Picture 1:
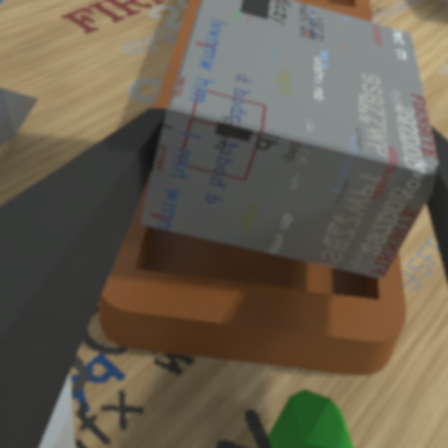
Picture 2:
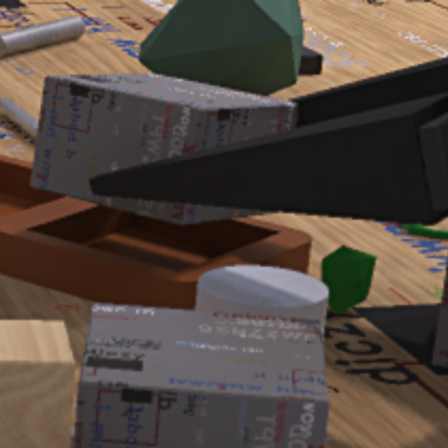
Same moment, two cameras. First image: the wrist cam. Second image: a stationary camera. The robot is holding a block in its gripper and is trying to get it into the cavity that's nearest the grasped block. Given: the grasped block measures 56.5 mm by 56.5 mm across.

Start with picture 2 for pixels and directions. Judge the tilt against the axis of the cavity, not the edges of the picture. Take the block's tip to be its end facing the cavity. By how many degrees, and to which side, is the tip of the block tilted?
4° to the left
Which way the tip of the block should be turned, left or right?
It should be turned to the right.
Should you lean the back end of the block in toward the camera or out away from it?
toward
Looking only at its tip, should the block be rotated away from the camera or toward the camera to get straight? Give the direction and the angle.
Away from the camera, 7°
